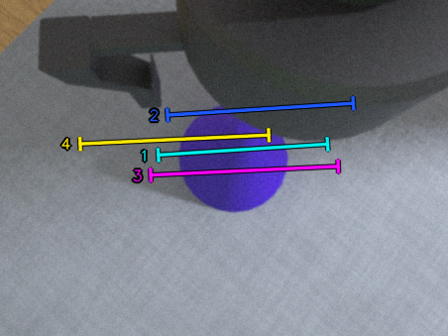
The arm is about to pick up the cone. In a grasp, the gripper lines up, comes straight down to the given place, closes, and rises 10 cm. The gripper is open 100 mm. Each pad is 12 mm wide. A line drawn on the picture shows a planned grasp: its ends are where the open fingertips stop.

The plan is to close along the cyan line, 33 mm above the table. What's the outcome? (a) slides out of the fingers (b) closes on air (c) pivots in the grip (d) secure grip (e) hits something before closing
d
